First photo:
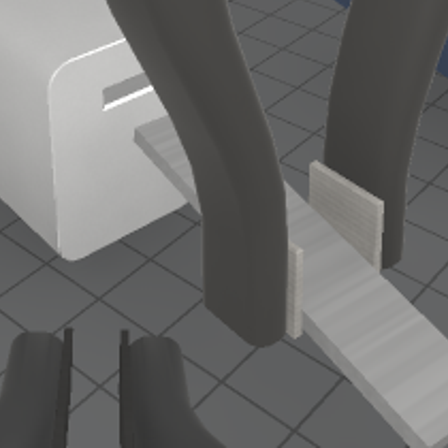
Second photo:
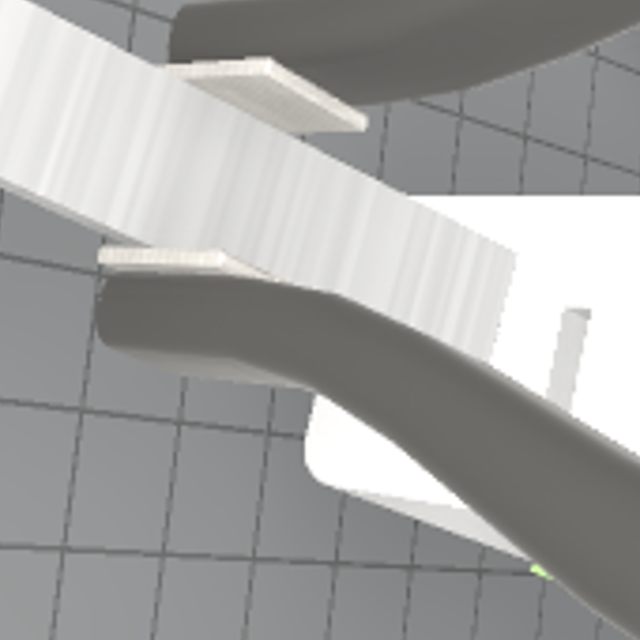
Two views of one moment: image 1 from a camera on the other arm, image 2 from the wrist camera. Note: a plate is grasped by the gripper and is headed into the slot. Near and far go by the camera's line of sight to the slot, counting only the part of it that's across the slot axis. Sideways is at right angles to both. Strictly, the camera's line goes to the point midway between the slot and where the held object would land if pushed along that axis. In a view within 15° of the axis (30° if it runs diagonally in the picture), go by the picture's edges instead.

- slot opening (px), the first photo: [138, 85]
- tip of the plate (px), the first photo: [167, 120]
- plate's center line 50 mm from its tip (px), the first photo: [363, 322]
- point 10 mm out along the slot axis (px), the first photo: [171, 106]
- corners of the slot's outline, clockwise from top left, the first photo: [105, 91], [169, 64], [170, 79], [106, 106]
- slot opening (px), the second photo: [559, 376]
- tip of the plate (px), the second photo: [491, 324]
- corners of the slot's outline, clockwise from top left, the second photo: [559, 304], [587, 306], [558, 451], [530, 448]
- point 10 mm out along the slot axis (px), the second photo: [505, 350]
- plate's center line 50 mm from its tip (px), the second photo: [98, 135]
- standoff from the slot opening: 12 mm
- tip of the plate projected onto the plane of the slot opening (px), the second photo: [553, 356]
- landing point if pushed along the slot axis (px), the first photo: [130, 94]
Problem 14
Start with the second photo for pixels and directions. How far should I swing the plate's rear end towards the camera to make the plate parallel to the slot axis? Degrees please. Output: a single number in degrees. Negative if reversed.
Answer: 12
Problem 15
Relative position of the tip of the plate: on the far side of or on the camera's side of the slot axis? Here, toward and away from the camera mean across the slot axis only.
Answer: far side
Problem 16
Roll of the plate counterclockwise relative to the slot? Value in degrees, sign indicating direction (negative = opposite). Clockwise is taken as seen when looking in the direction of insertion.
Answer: -1
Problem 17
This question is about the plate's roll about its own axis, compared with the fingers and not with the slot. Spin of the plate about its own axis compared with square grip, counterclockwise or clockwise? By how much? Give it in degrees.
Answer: 0°
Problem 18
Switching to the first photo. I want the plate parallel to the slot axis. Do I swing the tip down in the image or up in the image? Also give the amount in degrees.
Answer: down, 10°
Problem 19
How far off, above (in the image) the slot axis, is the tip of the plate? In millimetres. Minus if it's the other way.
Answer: -2
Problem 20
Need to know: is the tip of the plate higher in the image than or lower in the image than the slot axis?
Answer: lower
